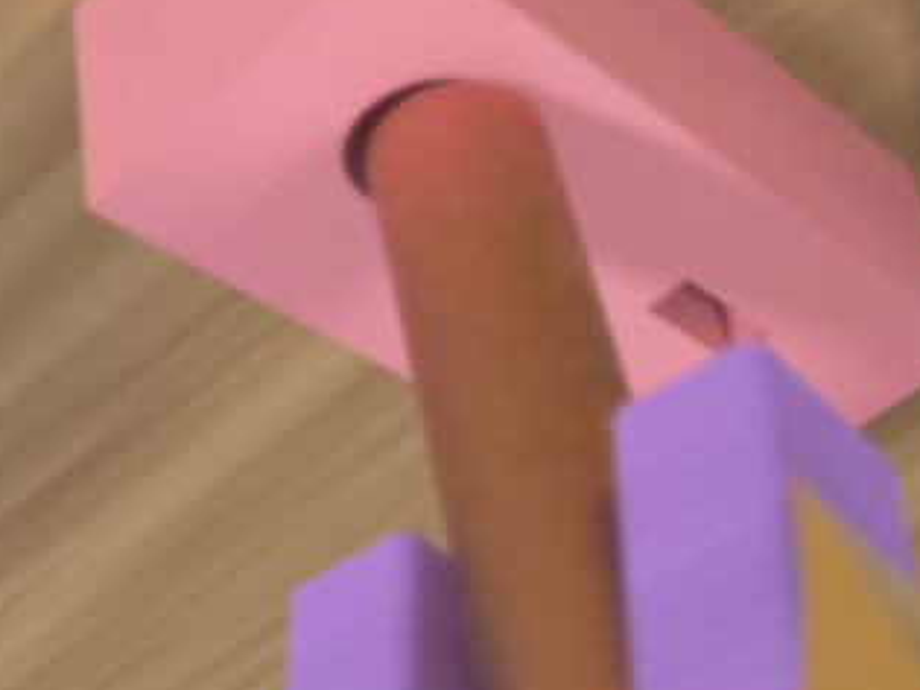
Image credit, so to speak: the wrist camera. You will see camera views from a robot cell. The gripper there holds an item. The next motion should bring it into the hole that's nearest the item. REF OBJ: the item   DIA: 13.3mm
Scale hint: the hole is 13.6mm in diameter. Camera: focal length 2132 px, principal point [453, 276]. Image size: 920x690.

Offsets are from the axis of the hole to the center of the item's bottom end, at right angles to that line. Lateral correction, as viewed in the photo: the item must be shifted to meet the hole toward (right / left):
Left

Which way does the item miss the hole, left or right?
right

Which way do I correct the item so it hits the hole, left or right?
left

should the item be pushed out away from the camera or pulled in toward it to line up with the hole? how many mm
pushed out away from the camera, 0.8 mm

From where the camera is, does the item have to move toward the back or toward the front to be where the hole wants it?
back

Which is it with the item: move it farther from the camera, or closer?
Move it farther from the camera, 0.8 mm.

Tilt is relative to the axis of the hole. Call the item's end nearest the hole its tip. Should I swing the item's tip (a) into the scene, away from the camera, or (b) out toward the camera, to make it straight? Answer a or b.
b
